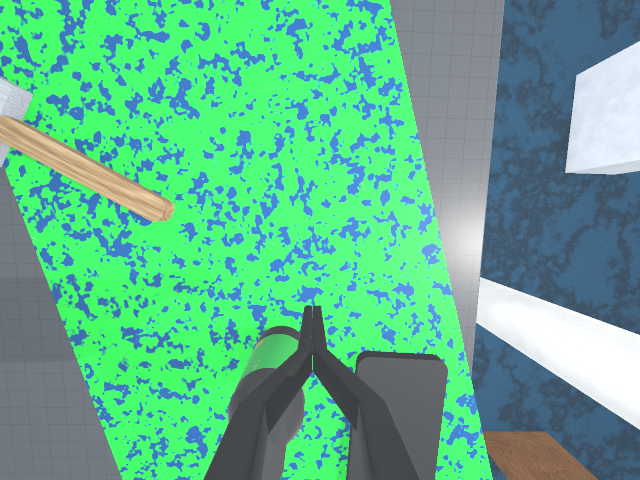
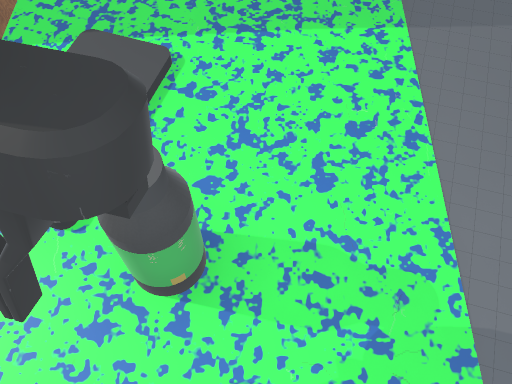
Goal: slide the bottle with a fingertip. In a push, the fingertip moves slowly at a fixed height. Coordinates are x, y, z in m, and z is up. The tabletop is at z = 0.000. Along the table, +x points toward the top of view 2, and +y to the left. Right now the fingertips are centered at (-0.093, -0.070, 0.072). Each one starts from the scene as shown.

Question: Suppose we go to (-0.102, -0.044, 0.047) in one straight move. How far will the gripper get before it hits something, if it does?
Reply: All the way

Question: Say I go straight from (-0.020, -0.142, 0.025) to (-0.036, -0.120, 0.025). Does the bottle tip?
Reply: No.
